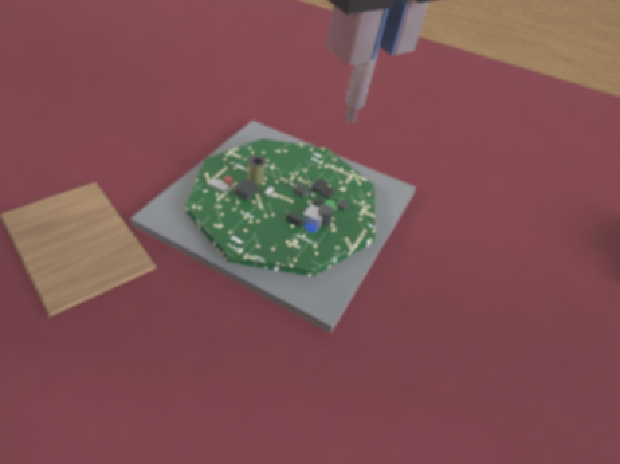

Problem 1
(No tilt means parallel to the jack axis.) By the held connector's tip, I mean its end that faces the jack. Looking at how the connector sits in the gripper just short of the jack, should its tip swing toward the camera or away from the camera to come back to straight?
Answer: Its tip should swing 4° toward the camera.
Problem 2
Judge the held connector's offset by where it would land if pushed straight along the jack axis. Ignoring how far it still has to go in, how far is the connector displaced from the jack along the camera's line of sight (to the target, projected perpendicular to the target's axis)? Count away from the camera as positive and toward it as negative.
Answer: -6.1 mm
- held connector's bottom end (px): (349, 120)
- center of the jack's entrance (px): (257, 161)
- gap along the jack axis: 37.1 mm
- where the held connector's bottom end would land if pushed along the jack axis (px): (339, 179)
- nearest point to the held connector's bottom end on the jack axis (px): (262, 102)
